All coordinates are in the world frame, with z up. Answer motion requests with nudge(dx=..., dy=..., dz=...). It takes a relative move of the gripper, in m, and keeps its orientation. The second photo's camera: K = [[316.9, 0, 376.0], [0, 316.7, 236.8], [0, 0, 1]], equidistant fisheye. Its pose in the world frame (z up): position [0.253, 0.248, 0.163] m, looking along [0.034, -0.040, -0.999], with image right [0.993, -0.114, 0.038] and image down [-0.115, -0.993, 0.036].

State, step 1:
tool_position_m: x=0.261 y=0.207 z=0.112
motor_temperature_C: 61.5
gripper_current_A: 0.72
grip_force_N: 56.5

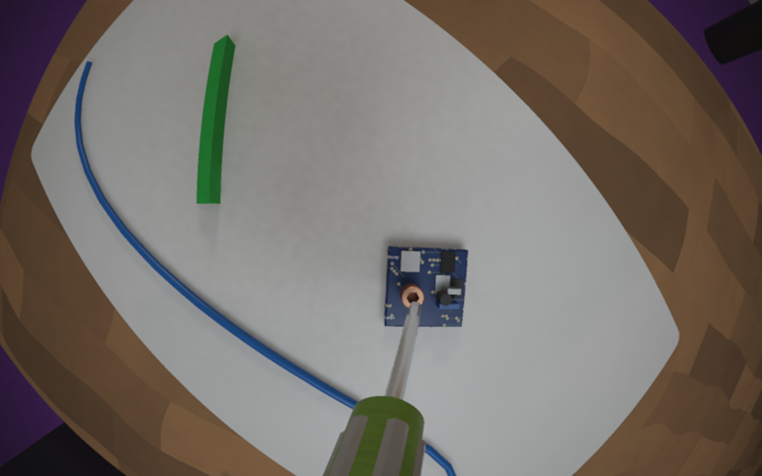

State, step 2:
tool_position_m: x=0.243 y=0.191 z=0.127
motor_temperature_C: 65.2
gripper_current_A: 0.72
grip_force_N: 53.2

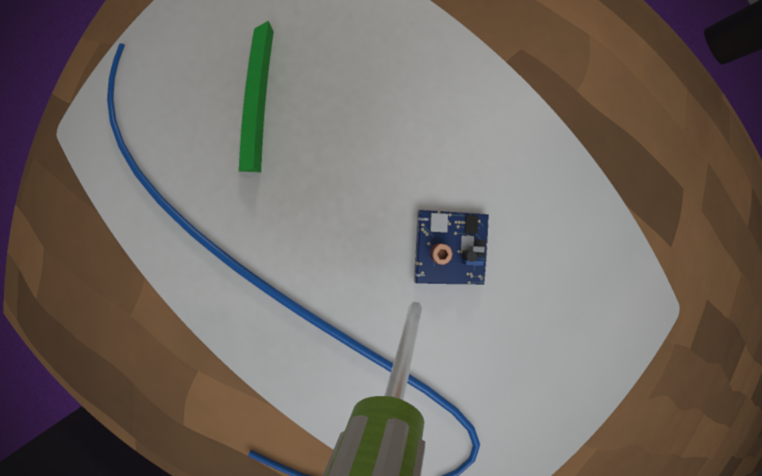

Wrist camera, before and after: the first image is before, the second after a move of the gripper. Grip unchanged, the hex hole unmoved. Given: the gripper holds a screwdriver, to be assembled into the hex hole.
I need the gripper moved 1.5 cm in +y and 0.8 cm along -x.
nudge(dx=-0.008, dy=0.015, dz=0.000)

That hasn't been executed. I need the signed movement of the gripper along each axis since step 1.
x=-0.018 y=-0.016 z=0.015

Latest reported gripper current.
0.72 A
